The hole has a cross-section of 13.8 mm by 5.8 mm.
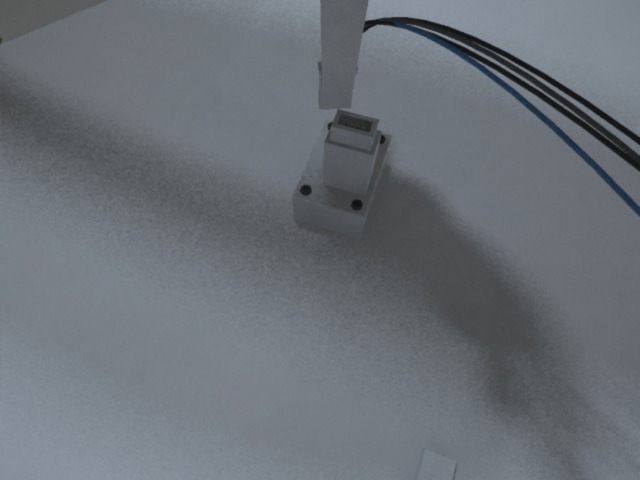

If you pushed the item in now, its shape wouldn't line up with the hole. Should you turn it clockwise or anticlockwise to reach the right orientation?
Turn it clockwise.
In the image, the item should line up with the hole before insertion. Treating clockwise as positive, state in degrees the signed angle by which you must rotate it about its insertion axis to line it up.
+24.0°
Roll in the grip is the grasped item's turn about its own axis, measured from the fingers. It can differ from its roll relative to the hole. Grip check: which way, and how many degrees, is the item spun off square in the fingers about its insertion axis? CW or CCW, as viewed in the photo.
CCW 4.4°
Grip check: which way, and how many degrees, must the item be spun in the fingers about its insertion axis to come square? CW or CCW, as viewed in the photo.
CW 4.4°
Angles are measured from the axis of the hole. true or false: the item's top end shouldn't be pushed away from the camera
true
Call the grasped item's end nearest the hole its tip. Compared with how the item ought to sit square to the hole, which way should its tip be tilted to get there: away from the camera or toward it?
Away from the camera
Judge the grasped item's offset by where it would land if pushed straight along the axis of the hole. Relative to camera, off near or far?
Far
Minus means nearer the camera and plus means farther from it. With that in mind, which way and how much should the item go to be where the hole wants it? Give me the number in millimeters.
-6.8 mm
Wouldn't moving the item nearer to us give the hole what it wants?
Yes
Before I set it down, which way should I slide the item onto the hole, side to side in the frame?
Right
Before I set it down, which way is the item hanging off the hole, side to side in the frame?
Left
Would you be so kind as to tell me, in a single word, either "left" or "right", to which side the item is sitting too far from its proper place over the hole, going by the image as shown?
left
